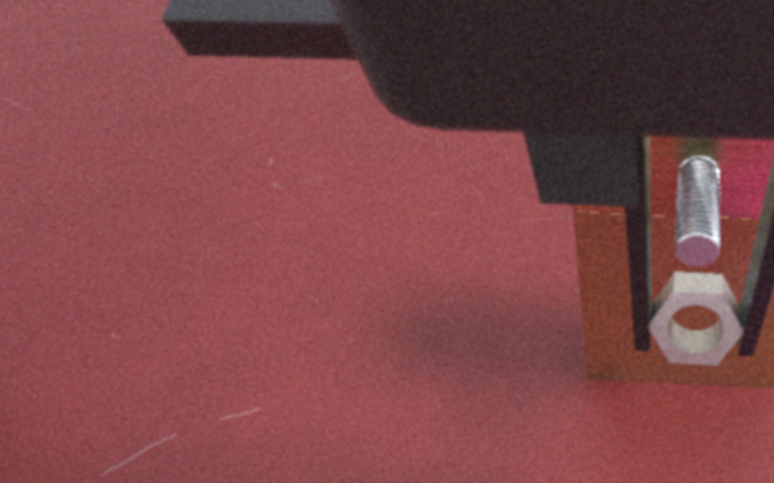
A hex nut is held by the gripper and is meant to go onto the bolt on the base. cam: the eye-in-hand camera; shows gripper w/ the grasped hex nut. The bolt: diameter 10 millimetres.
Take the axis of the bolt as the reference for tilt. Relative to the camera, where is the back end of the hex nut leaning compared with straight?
Toward the camera

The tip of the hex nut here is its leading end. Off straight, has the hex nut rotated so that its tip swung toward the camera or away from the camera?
Away from the camera

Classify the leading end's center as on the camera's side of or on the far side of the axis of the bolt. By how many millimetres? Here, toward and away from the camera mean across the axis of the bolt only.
Far side, 1.2 mm

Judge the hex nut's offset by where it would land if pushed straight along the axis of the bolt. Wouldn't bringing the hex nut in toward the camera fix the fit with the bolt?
Yes

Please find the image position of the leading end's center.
(696, 307)

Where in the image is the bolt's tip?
(697, 251)

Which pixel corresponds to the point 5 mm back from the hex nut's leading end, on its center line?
(695, 320)

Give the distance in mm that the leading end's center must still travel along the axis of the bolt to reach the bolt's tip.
15.3 mm

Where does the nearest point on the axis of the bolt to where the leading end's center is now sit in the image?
(696, 304)

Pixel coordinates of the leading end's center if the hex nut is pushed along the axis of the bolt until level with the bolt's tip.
(697, 255)

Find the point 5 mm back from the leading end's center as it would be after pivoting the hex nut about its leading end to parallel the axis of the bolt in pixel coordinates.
(695, 326)
